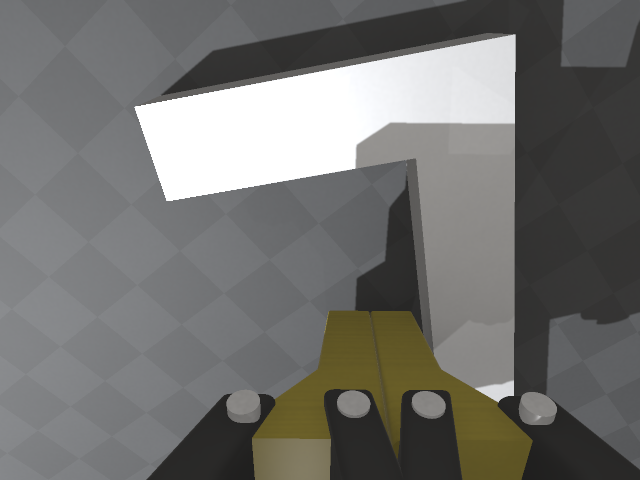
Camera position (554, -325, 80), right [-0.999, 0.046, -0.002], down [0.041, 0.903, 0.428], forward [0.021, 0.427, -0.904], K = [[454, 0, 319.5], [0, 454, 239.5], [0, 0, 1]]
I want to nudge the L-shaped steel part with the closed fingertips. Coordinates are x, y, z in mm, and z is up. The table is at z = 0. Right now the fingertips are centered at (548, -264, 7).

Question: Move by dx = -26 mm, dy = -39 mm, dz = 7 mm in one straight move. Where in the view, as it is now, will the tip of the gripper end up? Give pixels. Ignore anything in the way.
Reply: (546, 175)

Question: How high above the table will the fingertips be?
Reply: 14 mm

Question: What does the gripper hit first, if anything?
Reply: The L-shaped steel part
